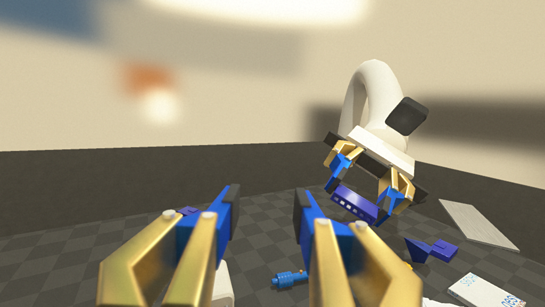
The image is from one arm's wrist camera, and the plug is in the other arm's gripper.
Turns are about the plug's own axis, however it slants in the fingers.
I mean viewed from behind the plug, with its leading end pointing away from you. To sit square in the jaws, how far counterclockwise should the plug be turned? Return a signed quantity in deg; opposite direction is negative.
4.5
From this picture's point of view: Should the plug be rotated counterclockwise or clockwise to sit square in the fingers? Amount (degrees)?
4.5° clockwise
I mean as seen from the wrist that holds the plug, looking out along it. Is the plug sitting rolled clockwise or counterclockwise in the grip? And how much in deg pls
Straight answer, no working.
4.5° clockwise
